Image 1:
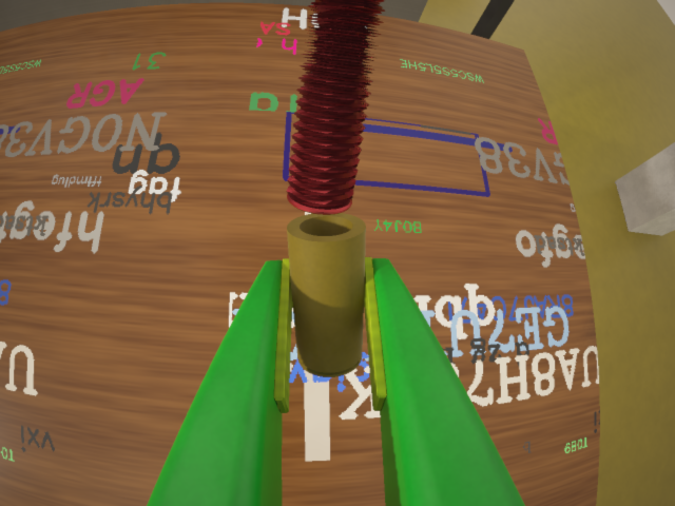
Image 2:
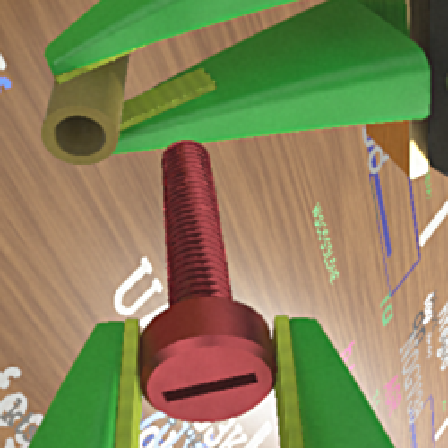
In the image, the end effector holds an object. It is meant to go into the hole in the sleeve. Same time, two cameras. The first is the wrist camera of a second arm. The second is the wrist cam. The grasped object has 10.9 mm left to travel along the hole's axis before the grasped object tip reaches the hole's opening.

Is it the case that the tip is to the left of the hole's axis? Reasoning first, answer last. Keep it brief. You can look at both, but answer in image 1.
Tip at (319, 201), hole at (326, 225)
Gap along the axis ≈ 10.9 mm
Pushed straight in, it lands at (321, 281)
Its miss has a component of 5.9 px to the left
Scale that way ≈ 6.55 px/mm
Offset = 5.9 / 6.55 = 0.9 mm
Answer: Yes
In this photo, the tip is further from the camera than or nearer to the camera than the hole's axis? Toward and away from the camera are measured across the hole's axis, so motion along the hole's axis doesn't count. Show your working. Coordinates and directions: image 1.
Image 1: tip at (319, 201), hole at (326, 225)
Image 2: tip at (185, 159), hole at (79, 136)
Let g be the gap along the axis, d the offset away from image 1's camera, and s the offset to the right in image 1
s ≈ -0.9 mm
In image 1 it looks 2.9 mm out along the axis: 0.93 g + 0.37 d = 2.9
In image 2 it looks 17.2 mm across the axis (right is positive): -0.87 d - 0.49 s = 17.2
Solving: g = 10.8 mm, d = -19.3 mm
Answer: Nearer
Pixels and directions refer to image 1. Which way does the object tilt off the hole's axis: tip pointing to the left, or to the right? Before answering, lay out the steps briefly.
Tip at (319, 201)
20 mm back along its center line: (343, 27)
If it were straight, that would be at (315, 27)
The difference has a component of 27.7 px to the right
At about 9.56 px/mm, that's 27.7 / 9.56 = 2.9 mm
Its tail end leans asin(2.9 / 20) = 8° that way, so its tip points to the left
Answer: Left
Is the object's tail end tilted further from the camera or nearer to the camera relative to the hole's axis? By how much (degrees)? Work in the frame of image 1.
6 degrees nearer
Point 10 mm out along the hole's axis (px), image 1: (324, 170)
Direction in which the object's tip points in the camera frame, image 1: [-0.14, 0.84, 0.52]
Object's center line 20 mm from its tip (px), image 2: (193, 238)
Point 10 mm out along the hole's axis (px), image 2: (72, 175)
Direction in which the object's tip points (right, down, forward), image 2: [-0.09, -0.73, 0.68]
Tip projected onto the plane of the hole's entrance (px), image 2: (186, 117)
